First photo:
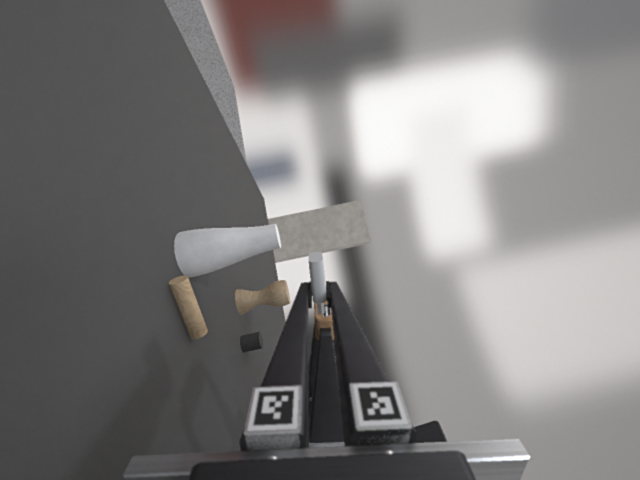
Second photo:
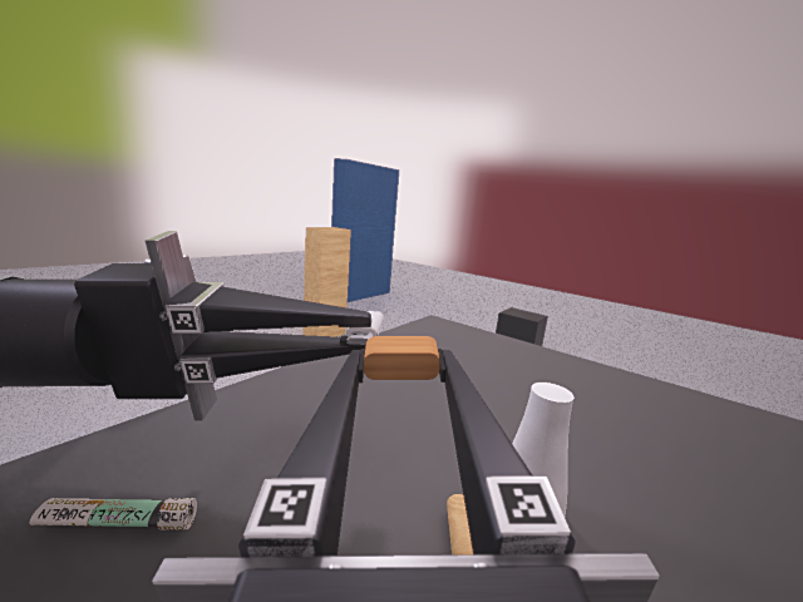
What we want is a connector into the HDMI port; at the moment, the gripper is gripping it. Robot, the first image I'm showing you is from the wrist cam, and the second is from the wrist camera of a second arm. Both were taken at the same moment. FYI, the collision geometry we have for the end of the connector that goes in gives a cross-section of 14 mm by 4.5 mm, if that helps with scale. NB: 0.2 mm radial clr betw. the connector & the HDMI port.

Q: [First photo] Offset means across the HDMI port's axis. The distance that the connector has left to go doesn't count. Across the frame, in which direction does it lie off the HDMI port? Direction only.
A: left
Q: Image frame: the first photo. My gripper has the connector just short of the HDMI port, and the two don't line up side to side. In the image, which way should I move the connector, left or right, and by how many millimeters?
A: Right, 3.8 mm
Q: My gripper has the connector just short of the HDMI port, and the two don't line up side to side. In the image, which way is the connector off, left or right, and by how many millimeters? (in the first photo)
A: Left, 3.8 mm
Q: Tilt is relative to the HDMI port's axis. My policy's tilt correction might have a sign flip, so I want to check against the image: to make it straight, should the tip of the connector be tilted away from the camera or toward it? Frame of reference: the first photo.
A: The tip should be tilted away from the camera.
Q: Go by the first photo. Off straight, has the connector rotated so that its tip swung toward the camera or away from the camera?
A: Toward the camera
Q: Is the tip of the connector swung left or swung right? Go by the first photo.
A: It's swung right.
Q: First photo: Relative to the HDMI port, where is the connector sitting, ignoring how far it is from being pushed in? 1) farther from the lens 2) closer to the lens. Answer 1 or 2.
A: 2
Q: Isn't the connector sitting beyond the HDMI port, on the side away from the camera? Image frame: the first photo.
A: No
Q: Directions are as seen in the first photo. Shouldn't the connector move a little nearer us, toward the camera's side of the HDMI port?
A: No
